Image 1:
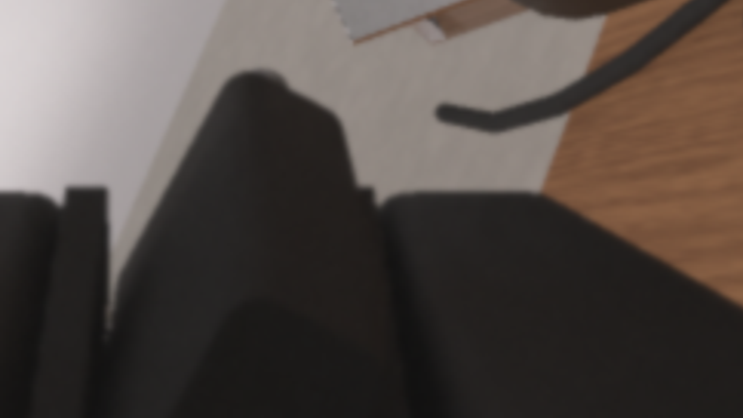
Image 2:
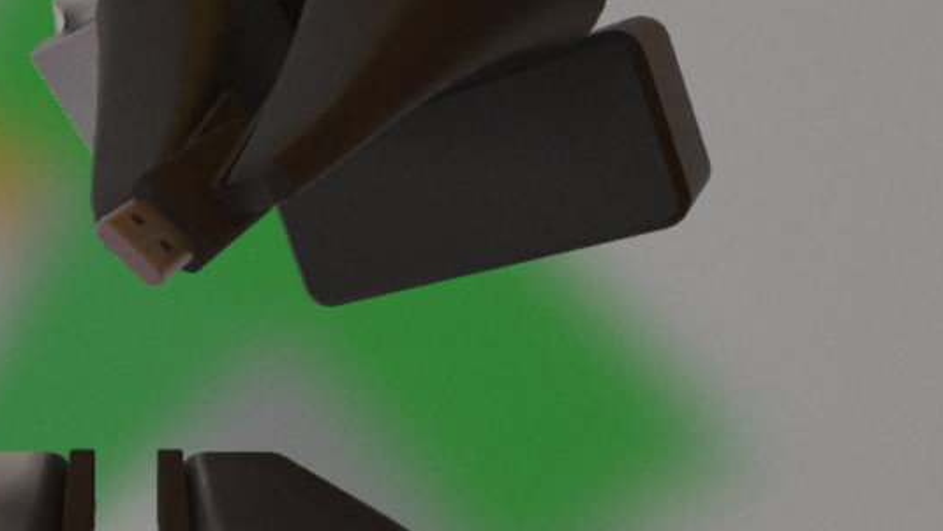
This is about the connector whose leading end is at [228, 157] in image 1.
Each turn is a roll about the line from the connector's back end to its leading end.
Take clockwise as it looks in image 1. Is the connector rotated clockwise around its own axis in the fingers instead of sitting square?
Yes
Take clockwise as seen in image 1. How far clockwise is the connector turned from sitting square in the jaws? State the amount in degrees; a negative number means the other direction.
28
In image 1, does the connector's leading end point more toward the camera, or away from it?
Away
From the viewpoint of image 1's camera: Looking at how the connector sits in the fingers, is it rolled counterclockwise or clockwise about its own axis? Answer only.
Clockwise
